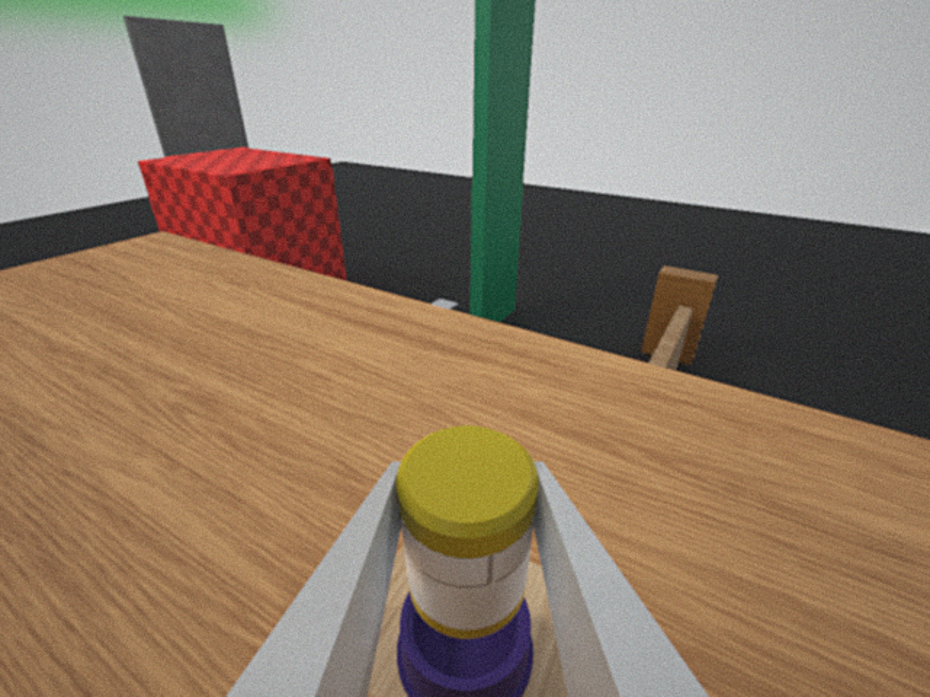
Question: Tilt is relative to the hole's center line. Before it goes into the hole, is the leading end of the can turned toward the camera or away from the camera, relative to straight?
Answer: away
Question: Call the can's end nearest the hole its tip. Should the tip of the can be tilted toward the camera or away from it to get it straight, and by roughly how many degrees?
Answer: Toward the camera, 4°
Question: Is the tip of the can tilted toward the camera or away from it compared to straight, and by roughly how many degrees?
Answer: Away from the camera, 4°
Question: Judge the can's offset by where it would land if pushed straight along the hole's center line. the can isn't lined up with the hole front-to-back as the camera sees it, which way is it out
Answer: forward, toward the camera
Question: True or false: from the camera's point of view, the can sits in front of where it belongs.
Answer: True
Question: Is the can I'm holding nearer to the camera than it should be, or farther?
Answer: It's nearer than it should be.
